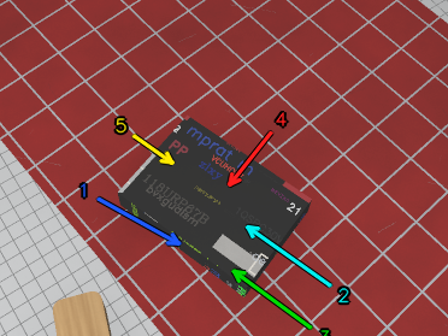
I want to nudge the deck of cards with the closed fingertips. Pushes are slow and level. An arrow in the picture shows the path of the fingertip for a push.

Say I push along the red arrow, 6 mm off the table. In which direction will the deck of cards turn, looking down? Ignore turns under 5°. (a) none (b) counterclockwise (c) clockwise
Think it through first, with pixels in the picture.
The push goes from (270, 132) to (229, 184).
In the picture, it goes mostly down.
The center of mass is at (214, 202).
The push's line passes through the center of mass.
Pushing down, through the center of mass, slides it with almost no turn.
Answer: a
